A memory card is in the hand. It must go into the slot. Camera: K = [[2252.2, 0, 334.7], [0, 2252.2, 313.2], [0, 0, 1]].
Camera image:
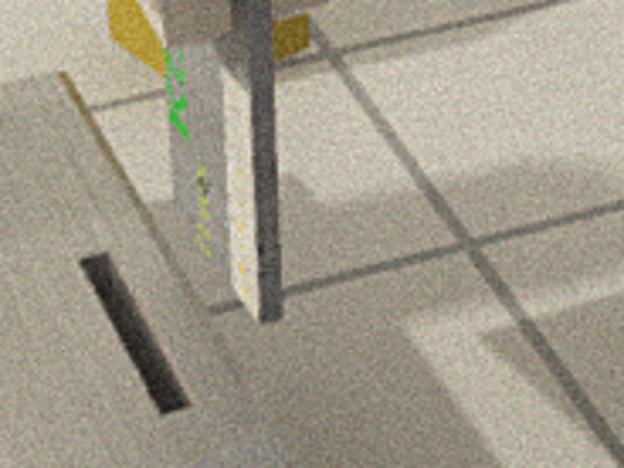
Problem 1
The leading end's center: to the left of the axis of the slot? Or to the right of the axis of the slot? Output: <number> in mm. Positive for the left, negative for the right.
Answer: -8.9

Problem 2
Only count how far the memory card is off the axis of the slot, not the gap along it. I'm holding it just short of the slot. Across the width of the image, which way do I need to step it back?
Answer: To the left.

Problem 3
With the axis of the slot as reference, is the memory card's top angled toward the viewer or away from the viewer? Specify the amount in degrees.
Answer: Away, 8°

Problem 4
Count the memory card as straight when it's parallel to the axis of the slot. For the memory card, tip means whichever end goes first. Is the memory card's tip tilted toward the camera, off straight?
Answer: Yes.

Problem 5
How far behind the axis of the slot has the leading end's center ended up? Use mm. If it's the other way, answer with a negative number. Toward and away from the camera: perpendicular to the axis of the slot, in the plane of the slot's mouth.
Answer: +2.6

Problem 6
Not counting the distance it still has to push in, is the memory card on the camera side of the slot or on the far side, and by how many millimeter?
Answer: On the far side, 2.6 mm.
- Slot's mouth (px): [133, 326]
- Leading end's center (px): [226, 263]
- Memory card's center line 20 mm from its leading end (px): [215, 57]
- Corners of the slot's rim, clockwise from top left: [78, 256], [107, 248], [192, 403], [161, 412]
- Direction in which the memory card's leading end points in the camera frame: [0.02, 0.87, 0.50]
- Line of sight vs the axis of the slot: 52°
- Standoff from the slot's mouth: 4.1 mm
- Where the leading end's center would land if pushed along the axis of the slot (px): [229, 299]
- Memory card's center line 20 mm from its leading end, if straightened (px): [209, 73]
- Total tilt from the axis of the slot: 8°
